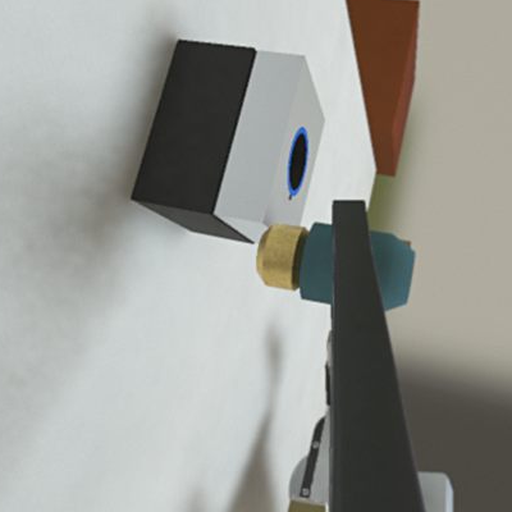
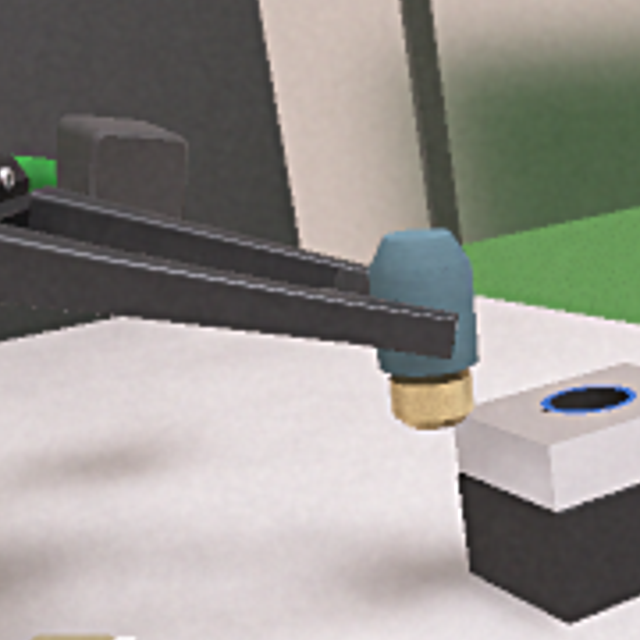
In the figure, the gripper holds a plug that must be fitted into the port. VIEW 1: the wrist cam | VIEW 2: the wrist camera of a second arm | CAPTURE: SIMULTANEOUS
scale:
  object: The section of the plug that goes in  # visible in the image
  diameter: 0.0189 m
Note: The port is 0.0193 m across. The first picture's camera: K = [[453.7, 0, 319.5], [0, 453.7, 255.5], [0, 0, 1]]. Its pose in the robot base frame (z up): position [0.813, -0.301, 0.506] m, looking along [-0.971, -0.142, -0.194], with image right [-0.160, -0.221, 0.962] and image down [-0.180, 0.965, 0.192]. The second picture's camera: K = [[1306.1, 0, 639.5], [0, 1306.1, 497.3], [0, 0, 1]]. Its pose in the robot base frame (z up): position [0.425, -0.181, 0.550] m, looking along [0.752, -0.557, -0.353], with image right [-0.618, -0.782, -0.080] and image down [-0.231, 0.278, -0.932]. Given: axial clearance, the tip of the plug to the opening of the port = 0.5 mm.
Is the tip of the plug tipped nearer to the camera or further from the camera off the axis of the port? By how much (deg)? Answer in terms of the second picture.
0°
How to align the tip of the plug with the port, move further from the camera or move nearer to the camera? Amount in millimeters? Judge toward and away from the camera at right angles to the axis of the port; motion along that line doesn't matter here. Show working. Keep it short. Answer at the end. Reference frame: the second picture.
The second picture: tip at [434, 421], port at [588, 399]
The first picture: tip at [263, 252], port at [298, 162]
Let g be the gap along the axis, d the offset away from the second picture's camera, and s the offset to the right in the second picture
s ≈ -36.5 mm
In the second picture it looks -1.7 mm out along the axis: 0.96 g + 0.28 d + 0.02 s = -1.7
In the first picture it looks 27.4 mm across the axis (down is positive): -0.78 d - 0.63 s = 27.4
Solving: g = 0.6 mm, d = -5.6 mm
So: Further, 5.6 mm
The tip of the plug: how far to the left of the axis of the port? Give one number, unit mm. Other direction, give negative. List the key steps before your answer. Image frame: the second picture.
Tip at [434, 421], port at [588, 399]
Gap along the axis ≈ 0.5 mm
Pushed straight in, it lands at [434, 423]
Its miss has a component of 155.8 px to the left
Scale that way ≈ 4.27 px/mm
Offset = 155.8 / 4.27 = 36.5 mm
So: 36.5
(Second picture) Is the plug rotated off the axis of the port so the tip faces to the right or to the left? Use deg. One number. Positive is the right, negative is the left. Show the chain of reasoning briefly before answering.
Tip at [434, 421]
30 mm back along its center line: [422, 293]
If it were straight, that would be at [416, 293]
The difference has a component of 6.2 px to the right
At about 4.51 px/mm, that's 6.2 / 4.51 = 1.4 mm
Its rear end leans asin(1.4 / 30) = 3° that way, so its tip points to the left
So: -3
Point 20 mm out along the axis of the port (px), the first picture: [356, 171]
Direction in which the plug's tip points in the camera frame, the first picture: [-0.97, -0.16, 0.16]
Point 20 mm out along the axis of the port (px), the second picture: [580, 316]
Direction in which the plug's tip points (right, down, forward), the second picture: [0.03, 0.93, 0.36]
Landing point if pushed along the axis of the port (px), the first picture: [262, 252]
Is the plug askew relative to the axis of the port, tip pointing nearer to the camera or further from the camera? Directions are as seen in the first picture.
Nearer
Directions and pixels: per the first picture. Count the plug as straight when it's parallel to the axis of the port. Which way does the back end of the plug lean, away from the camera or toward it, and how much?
Away from the camera, 2 degrees.
